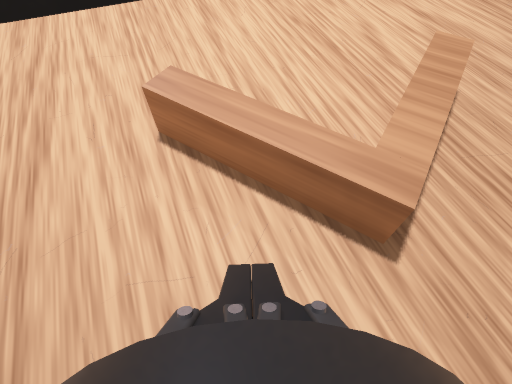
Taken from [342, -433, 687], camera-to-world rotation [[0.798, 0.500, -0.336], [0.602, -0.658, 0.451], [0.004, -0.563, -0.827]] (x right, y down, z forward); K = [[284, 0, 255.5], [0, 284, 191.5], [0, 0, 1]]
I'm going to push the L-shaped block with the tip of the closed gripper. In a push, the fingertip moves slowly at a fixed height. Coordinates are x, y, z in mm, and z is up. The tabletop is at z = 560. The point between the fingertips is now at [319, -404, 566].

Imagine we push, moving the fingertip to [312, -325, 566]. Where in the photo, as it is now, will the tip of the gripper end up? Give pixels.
[327, 158]

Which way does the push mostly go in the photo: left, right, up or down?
up

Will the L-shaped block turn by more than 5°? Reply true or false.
false

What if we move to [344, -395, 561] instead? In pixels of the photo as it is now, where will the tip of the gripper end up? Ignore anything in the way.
[311, 301]

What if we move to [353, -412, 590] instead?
[325, 342]

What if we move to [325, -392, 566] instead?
[280, 265]
